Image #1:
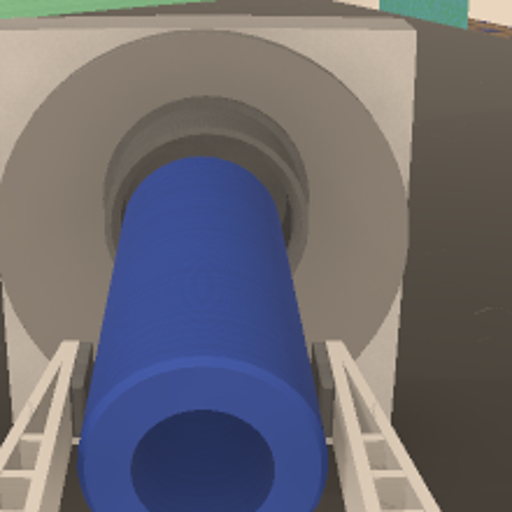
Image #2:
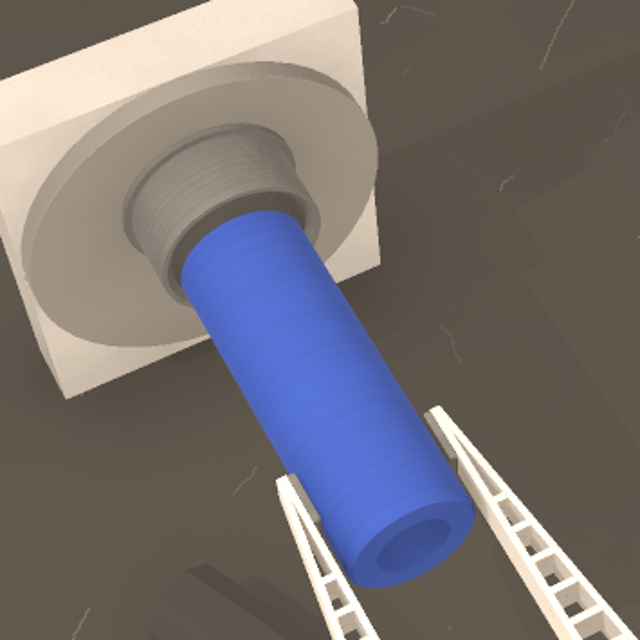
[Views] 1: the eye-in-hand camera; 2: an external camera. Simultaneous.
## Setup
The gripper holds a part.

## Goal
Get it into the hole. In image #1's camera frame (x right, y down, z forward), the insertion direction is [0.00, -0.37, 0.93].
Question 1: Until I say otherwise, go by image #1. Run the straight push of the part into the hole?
Yes. It's lined up and straight, so slide it straight in.
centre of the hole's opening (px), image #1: (206, 226)
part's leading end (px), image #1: (201, 232)
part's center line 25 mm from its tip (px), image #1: (201, 275)
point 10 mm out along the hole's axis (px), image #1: (206, 242)
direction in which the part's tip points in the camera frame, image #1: [0.00, -0.36, 0.93]
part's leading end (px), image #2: (242, 258)
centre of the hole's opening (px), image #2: (242, 249)
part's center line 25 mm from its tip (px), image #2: (283, 327)
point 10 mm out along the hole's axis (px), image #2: (258, 276)
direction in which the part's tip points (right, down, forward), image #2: [-0.50, -0.74, 0.45]
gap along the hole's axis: 2 mm
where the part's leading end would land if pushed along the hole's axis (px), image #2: (239, 252)
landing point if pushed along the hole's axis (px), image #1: (201, 229)
